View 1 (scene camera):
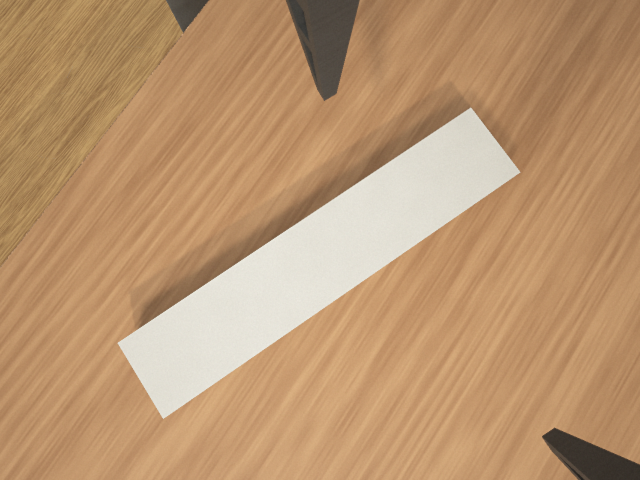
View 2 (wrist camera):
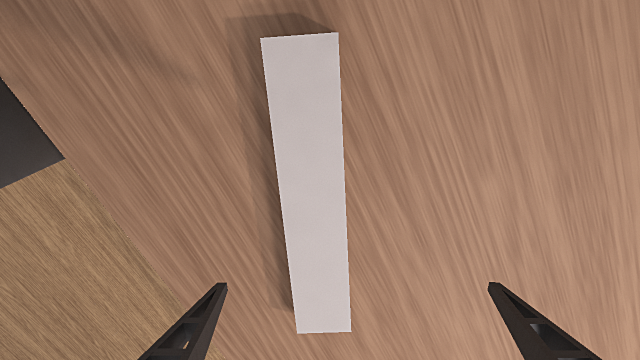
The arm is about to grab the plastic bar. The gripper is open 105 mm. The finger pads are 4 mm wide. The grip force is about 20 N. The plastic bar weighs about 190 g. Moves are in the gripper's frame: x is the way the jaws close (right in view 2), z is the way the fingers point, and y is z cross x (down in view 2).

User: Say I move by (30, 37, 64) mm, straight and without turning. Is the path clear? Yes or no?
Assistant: Yes

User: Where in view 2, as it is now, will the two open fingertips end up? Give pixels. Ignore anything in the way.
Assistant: (311, 264) and (483, 263)

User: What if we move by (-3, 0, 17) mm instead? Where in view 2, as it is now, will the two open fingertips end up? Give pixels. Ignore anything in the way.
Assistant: (230, 261) and (463, 260)

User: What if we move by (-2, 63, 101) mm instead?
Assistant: (271, 263) and (412, 263)

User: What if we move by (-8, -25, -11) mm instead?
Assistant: (187, 251) and (491, 249)

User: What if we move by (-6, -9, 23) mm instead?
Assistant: (225, 238) and (456, 237)

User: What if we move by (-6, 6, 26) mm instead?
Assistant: (230, 260) and (449, 260)

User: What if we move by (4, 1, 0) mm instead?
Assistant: (238, 289) and (498, 289)

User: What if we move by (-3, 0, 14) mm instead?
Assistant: (229, 264) and (466, 263)
